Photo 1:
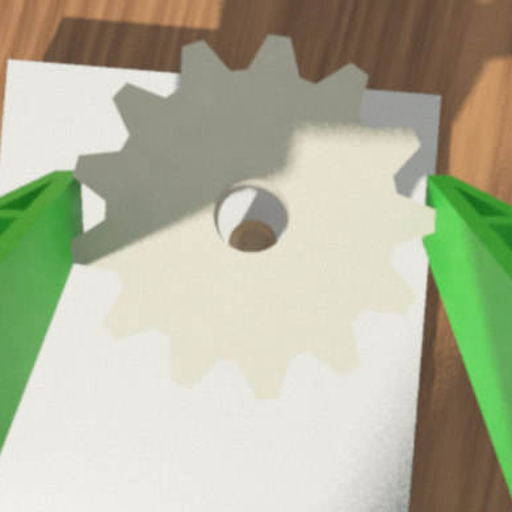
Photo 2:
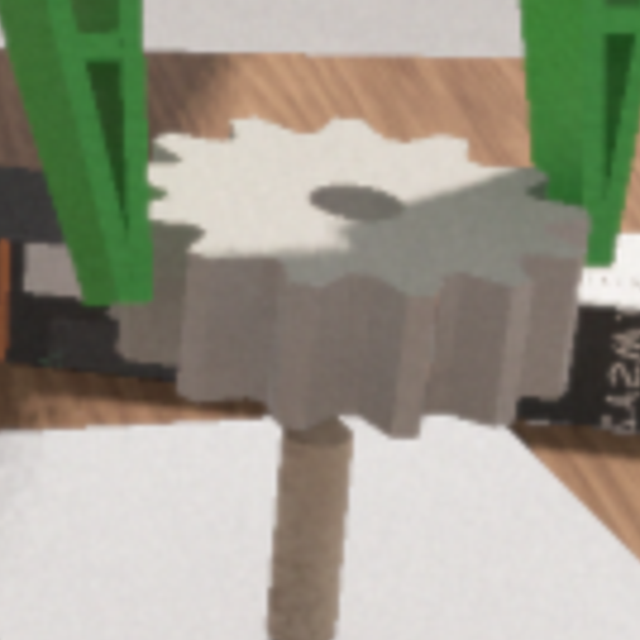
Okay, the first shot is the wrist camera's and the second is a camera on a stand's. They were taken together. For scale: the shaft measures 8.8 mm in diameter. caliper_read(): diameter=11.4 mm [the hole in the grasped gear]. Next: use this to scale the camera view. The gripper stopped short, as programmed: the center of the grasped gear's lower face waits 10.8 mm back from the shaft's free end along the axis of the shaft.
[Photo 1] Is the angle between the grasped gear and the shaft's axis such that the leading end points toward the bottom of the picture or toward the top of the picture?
down
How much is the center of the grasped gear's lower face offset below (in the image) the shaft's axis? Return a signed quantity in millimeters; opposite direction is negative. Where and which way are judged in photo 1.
-4.0
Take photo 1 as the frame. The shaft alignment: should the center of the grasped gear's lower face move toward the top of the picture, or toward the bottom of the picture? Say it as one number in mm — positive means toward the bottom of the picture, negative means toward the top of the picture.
+4.0
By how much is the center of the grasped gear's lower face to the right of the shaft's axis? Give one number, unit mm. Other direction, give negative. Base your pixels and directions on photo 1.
0.0
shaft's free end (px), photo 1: (252, 244)
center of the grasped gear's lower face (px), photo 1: (252, 221)
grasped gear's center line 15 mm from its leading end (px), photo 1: (251, 215)
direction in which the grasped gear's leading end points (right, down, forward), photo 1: [0.00, 0.06, 1.00]
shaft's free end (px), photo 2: (318, 419)
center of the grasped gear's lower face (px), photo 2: (340, 342)
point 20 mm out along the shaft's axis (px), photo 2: (332, 252)
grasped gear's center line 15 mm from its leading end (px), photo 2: (354, 216)
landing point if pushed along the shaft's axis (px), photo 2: (332, 431)
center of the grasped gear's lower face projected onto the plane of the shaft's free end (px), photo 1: (252, 221)
